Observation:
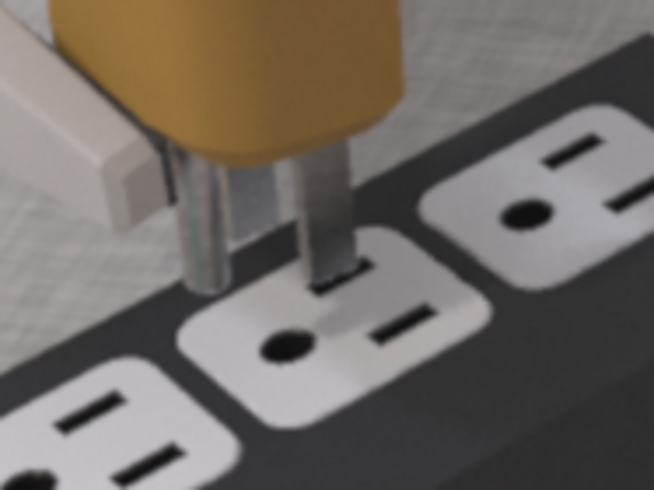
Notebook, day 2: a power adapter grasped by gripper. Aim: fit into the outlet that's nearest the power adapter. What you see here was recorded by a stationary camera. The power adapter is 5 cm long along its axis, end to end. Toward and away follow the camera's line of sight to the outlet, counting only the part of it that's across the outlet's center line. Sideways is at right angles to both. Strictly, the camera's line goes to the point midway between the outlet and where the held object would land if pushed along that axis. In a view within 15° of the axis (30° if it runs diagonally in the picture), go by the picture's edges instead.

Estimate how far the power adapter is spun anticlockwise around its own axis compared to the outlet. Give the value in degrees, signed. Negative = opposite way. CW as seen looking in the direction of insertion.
+9.5

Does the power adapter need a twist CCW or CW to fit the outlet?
It needs a 9.5° twist CW.

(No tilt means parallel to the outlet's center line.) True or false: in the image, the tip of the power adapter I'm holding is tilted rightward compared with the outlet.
False

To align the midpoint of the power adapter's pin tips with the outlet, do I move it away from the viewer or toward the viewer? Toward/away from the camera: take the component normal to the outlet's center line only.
away

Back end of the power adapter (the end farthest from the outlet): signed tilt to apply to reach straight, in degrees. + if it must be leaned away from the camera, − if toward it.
-5.6°

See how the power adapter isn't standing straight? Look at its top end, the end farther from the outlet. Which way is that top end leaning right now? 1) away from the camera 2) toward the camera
1
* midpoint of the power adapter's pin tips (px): (253,268)
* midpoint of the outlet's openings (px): (332,321)
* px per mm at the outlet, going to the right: 9.2
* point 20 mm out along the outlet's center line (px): (277,160)
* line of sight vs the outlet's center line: 56.2°
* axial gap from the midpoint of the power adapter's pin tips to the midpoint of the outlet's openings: 0.99 cm
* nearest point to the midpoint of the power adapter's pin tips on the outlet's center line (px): (306,244)
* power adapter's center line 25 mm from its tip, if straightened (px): (173,52)
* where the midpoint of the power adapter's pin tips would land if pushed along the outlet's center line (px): (281,345)
